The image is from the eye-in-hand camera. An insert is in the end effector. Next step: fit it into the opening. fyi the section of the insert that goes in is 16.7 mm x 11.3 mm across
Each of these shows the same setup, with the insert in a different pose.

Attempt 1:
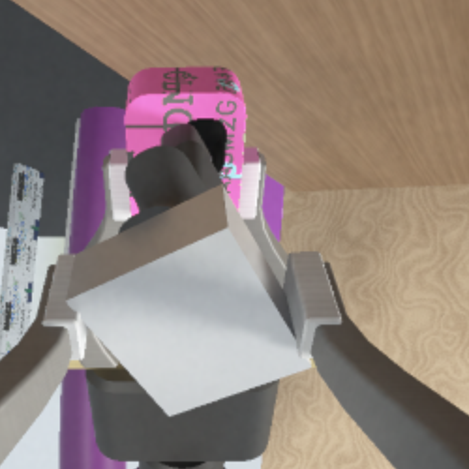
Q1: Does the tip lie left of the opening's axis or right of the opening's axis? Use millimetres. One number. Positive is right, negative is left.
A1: -5.1

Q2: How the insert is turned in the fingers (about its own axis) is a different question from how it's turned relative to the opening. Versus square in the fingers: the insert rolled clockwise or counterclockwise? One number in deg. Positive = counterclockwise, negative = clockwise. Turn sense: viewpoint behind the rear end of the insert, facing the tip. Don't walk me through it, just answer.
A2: 29

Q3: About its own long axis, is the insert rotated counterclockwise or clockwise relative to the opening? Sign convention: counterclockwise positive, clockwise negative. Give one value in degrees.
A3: 29
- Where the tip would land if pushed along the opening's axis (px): [186, 149]

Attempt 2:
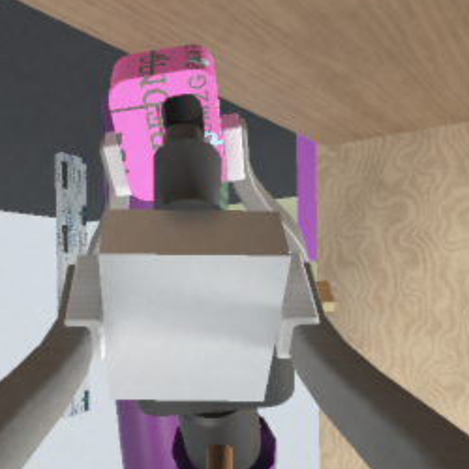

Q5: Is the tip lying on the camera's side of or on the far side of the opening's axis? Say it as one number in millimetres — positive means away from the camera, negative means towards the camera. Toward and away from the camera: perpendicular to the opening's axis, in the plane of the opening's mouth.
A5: -2.9

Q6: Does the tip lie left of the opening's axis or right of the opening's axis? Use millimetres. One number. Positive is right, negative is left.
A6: -0.6

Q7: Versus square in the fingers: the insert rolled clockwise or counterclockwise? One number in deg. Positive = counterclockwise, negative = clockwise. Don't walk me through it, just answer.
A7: -1

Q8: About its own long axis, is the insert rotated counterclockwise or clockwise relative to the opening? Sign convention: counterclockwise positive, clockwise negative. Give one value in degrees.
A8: -10
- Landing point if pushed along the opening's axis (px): [181, 113]

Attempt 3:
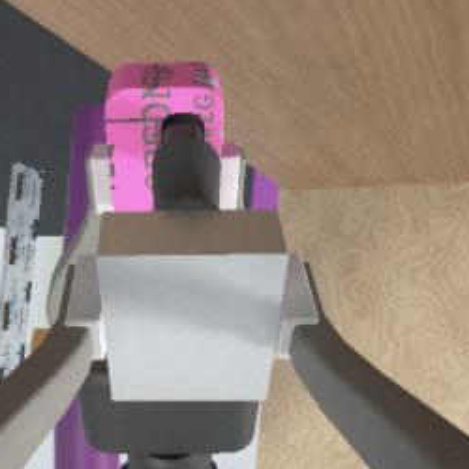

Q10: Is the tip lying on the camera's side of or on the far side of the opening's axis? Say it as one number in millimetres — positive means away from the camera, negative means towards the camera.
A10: 0.0

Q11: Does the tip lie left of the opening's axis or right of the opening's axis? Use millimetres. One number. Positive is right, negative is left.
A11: 0.0

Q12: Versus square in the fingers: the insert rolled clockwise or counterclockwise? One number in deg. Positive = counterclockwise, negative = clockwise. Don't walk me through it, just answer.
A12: 0

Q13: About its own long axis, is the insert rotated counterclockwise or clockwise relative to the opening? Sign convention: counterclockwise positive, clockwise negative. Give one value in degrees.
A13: 0
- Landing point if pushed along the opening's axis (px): [182, 142]

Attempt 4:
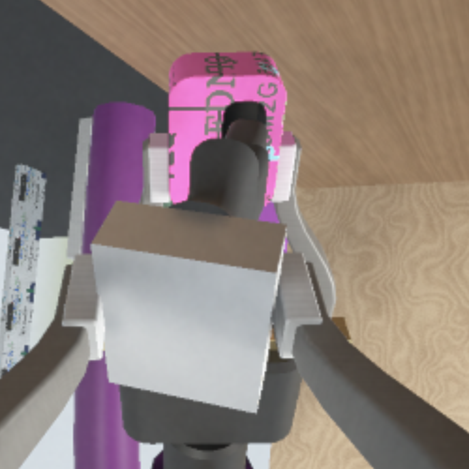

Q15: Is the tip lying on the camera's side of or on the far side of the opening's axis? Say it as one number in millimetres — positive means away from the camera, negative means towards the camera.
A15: -0.9

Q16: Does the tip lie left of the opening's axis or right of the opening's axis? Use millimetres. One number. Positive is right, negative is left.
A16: 0.2

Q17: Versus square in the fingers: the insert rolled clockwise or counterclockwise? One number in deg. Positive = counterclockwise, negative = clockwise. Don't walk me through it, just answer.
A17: 0

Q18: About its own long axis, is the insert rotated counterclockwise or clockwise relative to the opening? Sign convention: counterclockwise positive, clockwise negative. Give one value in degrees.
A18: 0
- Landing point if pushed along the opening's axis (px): [243, 127]

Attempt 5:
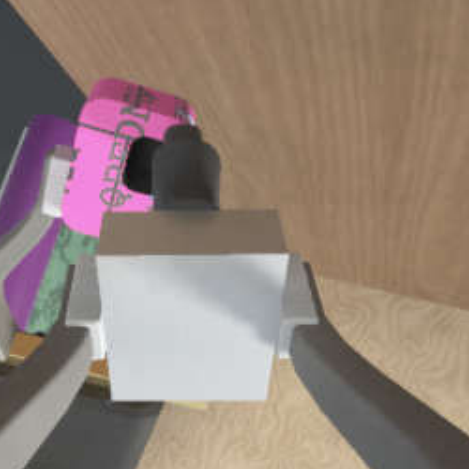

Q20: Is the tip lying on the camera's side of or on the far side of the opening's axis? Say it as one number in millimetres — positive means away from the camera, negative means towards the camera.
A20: -7.1

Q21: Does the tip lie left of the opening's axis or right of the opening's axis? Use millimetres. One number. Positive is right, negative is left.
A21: 10.2

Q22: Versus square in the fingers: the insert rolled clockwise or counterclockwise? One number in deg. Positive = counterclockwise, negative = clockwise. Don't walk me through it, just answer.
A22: 0

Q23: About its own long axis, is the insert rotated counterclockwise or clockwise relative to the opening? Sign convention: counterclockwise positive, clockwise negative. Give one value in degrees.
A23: 17
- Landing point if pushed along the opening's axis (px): [182, 148]

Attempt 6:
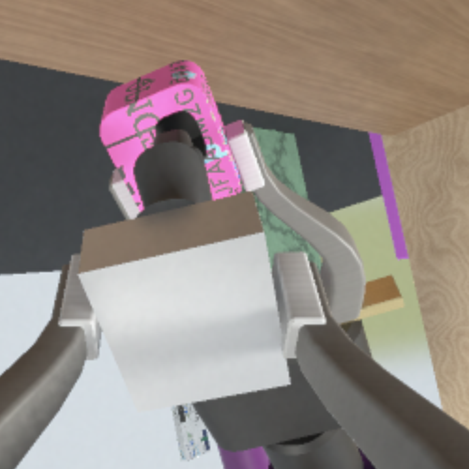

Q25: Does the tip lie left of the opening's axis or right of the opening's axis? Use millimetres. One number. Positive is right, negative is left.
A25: -1.9

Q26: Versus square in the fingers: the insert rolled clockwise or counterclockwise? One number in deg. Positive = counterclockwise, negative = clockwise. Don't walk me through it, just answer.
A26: 13

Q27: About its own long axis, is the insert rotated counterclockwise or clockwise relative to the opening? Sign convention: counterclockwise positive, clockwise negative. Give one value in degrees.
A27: -9
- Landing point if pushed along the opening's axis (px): [175, 140]
